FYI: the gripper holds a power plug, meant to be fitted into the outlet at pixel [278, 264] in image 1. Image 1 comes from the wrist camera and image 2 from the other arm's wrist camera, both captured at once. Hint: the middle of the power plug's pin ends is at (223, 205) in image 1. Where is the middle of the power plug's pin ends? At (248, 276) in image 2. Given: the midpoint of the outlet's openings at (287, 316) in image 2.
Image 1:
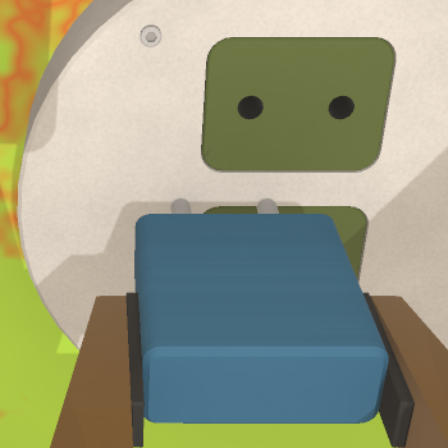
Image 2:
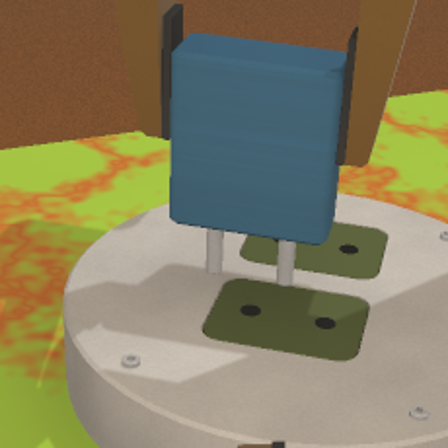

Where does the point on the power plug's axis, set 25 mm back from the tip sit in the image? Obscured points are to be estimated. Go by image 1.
(237, 269)

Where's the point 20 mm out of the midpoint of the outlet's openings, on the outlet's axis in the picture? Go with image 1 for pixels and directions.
(293, 317)

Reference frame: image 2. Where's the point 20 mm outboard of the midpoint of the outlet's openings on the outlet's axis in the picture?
(294, 246)

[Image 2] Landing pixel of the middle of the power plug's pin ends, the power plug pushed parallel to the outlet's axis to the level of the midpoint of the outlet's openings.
(248, 277)

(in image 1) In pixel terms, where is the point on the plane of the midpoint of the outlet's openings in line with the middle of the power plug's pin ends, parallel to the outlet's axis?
(223, 205)

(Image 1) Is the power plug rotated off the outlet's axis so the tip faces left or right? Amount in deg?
0°

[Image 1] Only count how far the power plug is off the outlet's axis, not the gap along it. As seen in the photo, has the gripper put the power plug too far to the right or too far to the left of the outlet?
It has put it too far to the left.

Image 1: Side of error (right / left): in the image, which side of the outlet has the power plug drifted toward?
Left

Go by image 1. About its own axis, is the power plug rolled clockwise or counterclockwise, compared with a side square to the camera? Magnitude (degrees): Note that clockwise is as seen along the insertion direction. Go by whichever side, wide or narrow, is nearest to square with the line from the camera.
14° clockwise

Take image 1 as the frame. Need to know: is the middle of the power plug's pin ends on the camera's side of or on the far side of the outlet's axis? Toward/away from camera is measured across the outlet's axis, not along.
camera's side

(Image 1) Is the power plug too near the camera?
Yes
